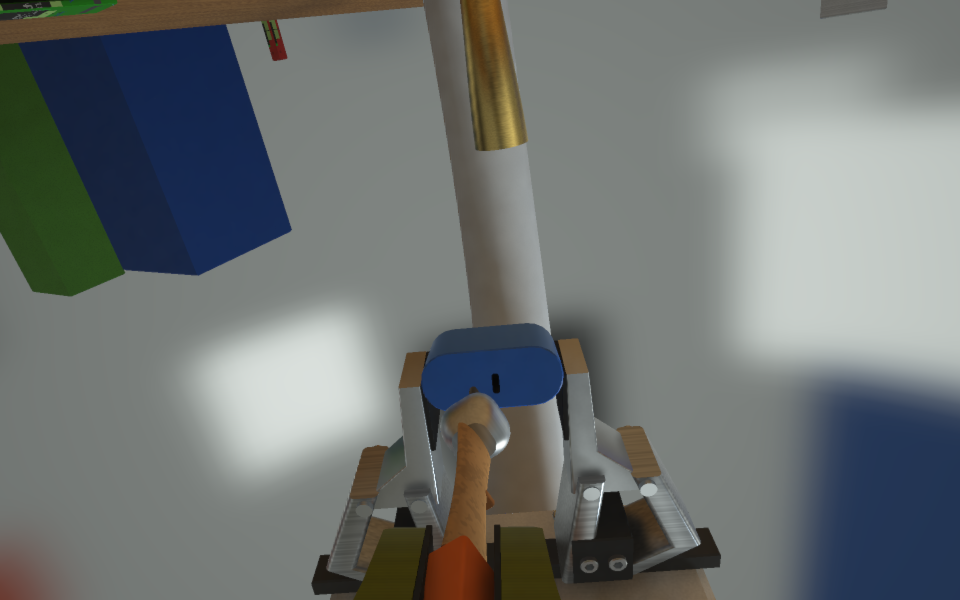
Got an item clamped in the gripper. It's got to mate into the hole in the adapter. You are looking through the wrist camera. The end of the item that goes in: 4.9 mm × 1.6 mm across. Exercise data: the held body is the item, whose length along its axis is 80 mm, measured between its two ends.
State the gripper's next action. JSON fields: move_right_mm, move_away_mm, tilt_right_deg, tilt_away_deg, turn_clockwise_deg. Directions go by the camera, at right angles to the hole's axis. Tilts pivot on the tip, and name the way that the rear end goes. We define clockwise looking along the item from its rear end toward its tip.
{"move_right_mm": 4.0, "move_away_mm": 1.7, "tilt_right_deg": 0, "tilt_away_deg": 0, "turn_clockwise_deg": 28}

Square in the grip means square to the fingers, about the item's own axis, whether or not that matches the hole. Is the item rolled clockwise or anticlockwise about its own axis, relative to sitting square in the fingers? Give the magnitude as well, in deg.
Anticlockwise, 32.0 deg
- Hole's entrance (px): (495, 383)
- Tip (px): (477, 395)
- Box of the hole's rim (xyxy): [491, 373, 500, 393]
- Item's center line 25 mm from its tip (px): (473, 451)
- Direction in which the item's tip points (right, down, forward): [0.02, -0.23, 0.97]
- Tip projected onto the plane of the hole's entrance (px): (478, 376)
